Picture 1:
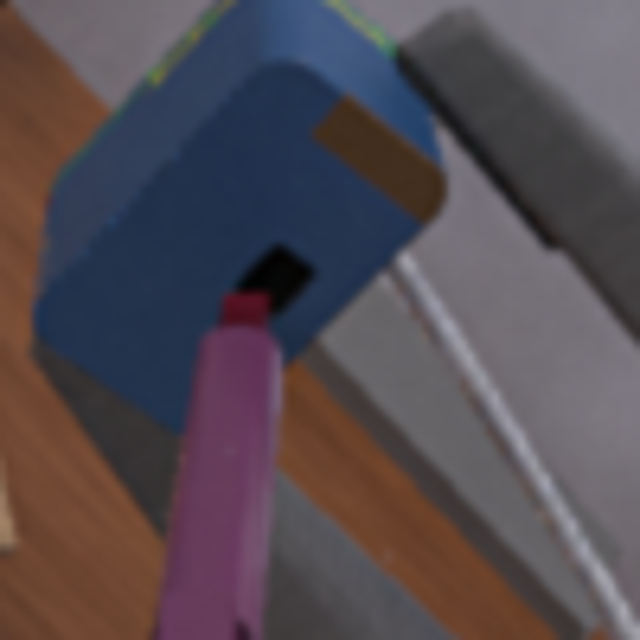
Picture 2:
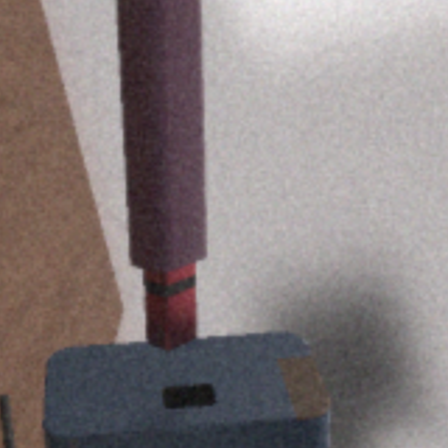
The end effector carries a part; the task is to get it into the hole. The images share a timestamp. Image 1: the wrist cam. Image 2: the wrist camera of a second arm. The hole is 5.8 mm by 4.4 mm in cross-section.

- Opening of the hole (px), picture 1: (275, 281)
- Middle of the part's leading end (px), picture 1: (246, 321)
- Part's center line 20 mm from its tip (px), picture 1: (231, 445)
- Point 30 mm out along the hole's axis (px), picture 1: (290, 490)
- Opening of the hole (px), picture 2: (188, 395)
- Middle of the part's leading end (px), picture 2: (172, 340)
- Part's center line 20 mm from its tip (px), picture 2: (165, 170)
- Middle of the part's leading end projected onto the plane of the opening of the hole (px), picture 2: (173, 388)
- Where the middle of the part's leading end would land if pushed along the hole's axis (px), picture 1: (244, 281)
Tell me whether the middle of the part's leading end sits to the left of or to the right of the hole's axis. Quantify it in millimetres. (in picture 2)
1.7 mm left
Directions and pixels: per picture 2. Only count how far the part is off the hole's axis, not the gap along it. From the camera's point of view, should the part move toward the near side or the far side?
Toward the near side.
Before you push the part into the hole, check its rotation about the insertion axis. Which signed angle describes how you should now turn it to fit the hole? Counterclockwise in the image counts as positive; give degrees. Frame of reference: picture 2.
-42°
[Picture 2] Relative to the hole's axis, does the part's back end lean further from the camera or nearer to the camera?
Further
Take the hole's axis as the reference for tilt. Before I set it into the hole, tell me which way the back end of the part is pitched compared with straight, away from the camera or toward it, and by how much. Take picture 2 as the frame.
Away from the camera by 6°
